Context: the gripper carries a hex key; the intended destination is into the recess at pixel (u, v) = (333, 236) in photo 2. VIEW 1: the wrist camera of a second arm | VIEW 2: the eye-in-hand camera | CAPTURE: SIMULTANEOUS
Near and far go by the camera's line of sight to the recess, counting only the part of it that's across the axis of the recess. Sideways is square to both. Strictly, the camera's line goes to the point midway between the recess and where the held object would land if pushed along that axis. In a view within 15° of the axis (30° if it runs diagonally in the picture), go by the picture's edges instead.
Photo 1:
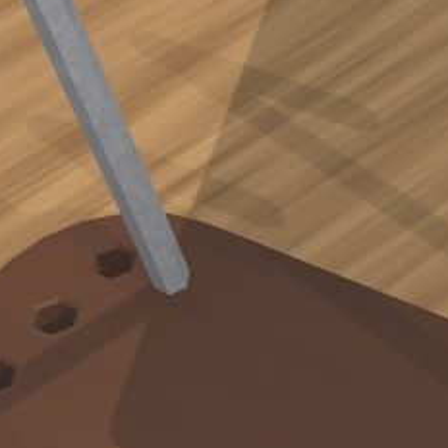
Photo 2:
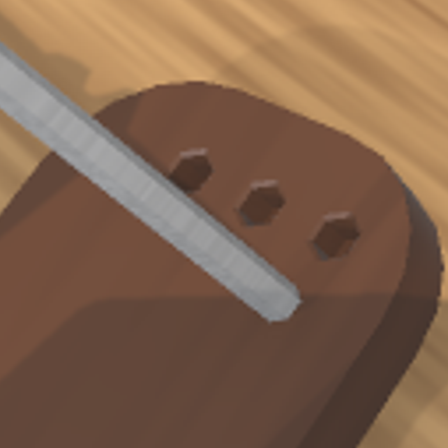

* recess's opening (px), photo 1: (112, 260)
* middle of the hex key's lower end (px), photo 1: (172, 281)
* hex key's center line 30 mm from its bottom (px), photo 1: (57, 21)
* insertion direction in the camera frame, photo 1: [0.10, 0.77, 0.63]
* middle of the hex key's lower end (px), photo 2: (284, 305)
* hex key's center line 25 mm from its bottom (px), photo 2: (45, 111)
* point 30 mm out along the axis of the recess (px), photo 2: (119, 13)
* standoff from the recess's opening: 0.04 cm
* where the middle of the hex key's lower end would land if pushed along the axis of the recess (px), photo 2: (287, 307)
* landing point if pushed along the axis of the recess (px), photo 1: (173, 284)

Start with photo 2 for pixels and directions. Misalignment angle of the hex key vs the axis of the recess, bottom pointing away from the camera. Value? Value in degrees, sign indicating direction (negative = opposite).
-12

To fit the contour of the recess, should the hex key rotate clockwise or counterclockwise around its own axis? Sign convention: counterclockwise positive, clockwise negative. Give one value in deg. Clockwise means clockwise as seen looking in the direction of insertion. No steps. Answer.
+2
